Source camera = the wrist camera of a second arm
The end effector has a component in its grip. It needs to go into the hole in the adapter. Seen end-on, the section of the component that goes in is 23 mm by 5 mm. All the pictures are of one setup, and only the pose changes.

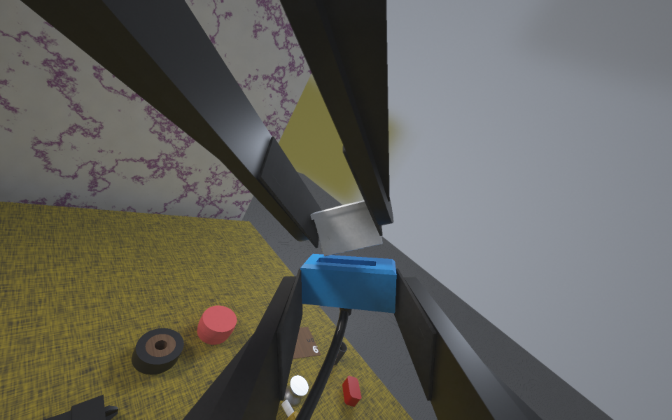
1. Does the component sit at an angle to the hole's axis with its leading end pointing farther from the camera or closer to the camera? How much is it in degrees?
closer, 1.9°

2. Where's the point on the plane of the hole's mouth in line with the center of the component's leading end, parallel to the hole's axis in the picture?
(353, 262)

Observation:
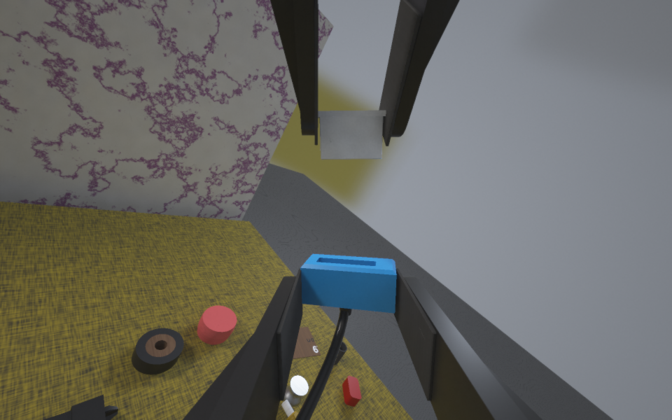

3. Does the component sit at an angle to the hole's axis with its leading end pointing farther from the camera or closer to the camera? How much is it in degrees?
farther, 6.0°

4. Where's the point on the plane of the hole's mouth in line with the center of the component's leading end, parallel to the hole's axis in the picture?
(349, 259)

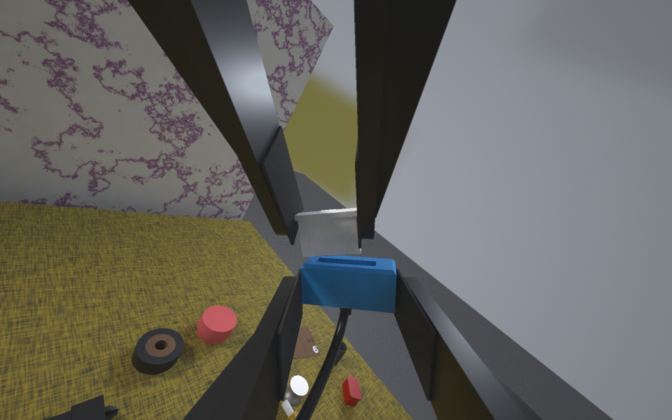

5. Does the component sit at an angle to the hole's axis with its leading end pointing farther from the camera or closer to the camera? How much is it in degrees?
farther, 2.1°

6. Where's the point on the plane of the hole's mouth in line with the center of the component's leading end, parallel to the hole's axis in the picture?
(332, 260)

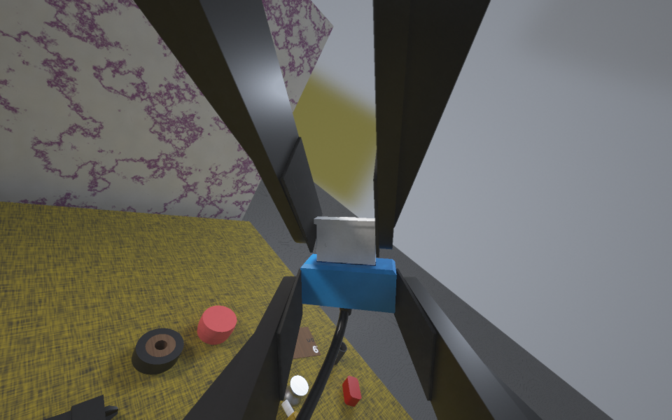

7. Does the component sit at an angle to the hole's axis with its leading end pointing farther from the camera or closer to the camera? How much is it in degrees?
farther, 0.2°

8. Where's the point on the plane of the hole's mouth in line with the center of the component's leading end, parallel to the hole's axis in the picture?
(346, 261)
